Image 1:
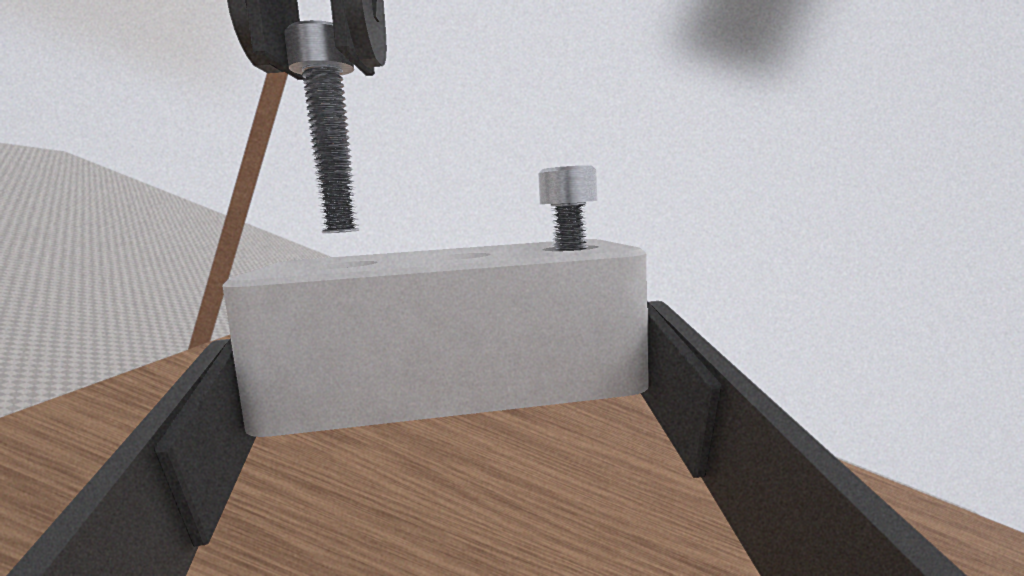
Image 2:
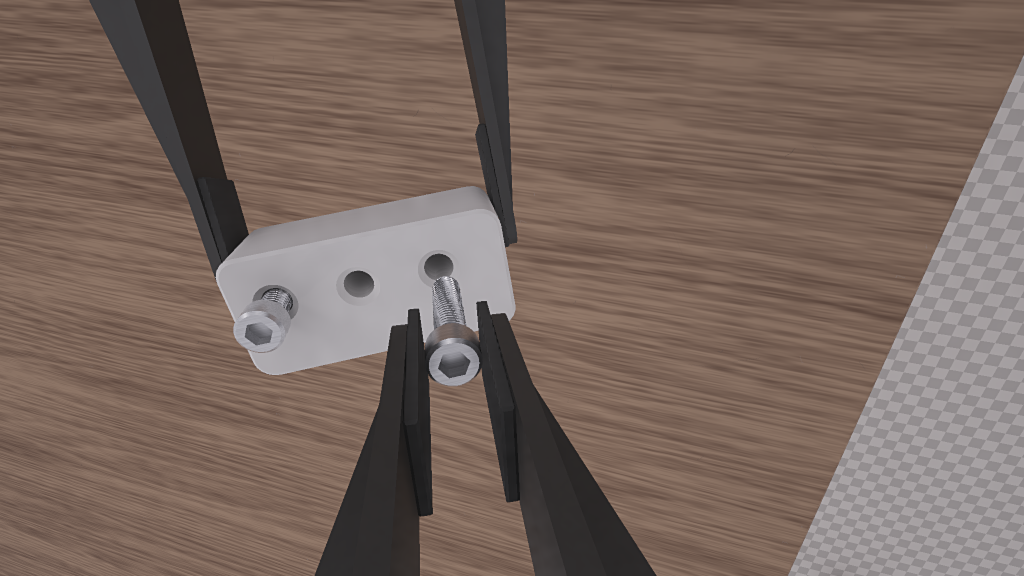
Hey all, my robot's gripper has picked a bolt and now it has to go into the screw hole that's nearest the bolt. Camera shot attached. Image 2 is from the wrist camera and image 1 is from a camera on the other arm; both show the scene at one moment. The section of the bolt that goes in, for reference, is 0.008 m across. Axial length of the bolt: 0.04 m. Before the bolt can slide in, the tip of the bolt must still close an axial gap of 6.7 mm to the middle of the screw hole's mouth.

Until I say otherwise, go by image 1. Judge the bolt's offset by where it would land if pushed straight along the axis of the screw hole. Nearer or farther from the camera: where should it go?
nearer
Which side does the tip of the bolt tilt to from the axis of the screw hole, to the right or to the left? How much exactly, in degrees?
0 deg
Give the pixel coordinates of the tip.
(340, 232)
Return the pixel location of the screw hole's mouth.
(346, 264)
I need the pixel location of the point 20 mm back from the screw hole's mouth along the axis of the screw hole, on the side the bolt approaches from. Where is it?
(335, 165)
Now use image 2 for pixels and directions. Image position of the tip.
(445, 288)
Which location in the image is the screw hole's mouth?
(439, 269)
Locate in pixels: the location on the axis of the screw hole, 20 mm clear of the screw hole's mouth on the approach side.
(441, 298)
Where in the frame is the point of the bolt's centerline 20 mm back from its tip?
(449, 321)
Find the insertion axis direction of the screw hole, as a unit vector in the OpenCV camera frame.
[-0.16, -0.41, 0.90]
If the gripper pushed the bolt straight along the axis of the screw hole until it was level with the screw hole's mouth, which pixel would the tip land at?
(444, 278)
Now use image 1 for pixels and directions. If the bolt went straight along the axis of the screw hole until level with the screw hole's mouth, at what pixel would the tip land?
(344, 263)
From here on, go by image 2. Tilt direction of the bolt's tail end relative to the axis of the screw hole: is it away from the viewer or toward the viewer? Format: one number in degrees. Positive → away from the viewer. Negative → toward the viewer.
0
